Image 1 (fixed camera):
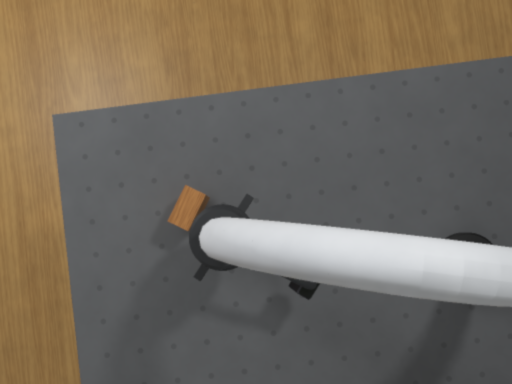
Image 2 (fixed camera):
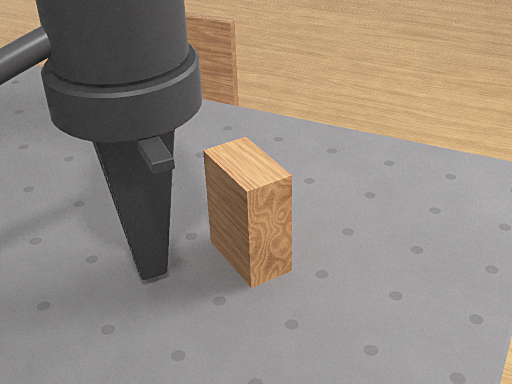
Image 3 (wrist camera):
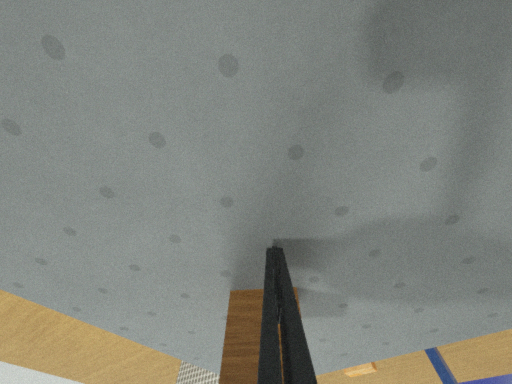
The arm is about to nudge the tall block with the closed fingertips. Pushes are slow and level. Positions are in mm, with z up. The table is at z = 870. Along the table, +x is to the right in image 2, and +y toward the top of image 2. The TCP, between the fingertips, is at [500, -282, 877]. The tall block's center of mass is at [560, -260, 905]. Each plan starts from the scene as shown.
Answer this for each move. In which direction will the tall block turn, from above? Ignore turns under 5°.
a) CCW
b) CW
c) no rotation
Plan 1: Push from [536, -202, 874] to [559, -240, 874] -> b
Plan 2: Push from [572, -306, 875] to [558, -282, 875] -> b
